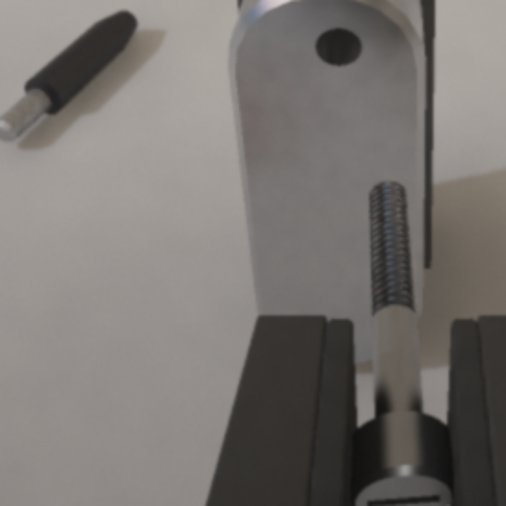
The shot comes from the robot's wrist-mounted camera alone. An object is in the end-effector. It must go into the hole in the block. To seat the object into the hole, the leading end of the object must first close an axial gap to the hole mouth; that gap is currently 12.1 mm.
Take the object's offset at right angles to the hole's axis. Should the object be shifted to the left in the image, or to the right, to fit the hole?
It should be shifted to the left.

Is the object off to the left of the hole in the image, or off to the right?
It's off to the right.

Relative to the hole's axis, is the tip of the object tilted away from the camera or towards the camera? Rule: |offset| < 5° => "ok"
ok

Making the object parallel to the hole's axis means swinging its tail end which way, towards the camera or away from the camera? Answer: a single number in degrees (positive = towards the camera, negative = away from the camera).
3

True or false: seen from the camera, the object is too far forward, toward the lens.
False

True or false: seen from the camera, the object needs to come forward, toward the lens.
True

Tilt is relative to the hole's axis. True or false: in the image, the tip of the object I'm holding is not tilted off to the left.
False

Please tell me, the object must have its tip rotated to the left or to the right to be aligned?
To the right.
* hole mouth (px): (338, 47)
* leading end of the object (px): (387, 192)
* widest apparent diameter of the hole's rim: 47 px
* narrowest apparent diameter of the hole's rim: 38 px
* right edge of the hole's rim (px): (362, 48)
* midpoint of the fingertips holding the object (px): (402, 379)
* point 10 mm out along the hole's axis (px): (332, 110)
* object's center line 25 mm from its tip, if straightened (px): (387, 484)
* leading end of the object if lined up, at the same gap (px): (330, 126)
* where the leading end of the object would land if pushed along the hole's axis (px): (387, 107)
